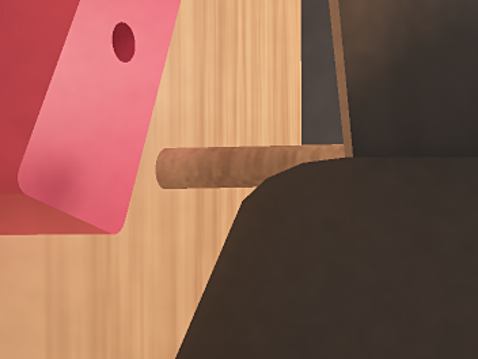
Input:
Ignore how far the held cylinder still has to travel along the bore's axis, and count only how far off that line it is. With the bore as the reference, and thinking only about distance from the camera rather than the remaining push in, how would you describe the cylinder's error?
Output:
Closer to the camera than the target

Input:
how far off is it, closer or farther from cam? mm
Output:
closer, 6.0 mm

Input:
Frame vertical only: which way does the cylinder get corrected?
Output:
Toward the top
